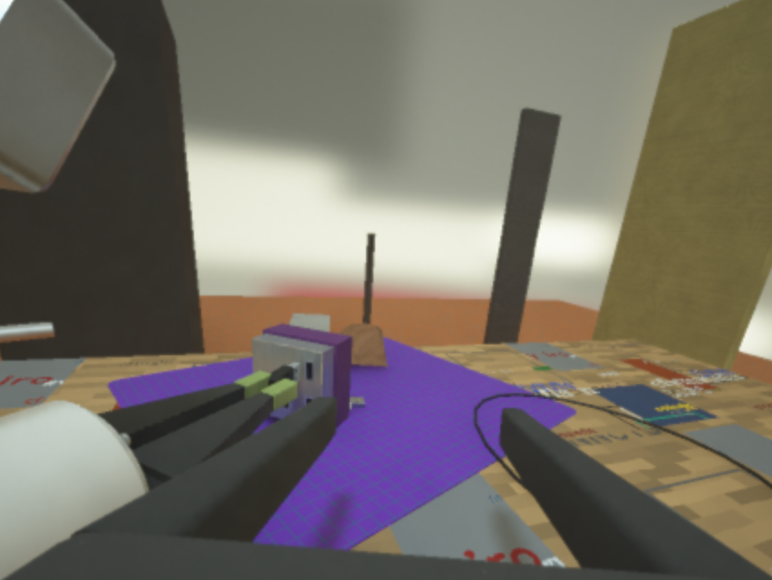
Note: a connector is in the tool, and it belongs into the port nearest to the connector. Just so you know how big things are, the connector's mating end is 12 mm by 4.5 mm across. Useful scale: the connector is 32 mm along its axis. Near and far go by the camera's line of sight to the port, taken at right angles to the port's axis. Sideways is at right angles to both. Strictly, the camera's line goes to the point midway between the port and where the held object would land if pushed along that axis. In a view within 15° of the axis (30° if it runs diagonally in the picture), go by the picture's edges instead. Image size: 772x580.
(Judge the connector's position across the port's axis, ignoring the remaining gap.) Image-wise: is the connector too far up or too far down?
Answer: Too far up
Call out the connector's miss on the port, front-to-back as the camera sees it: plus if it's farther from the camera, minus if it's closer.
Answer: +6 mm
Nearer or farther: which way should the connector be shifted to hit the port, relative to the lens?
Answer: Nearer
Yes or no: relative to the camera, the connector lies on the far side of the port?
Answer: Yes
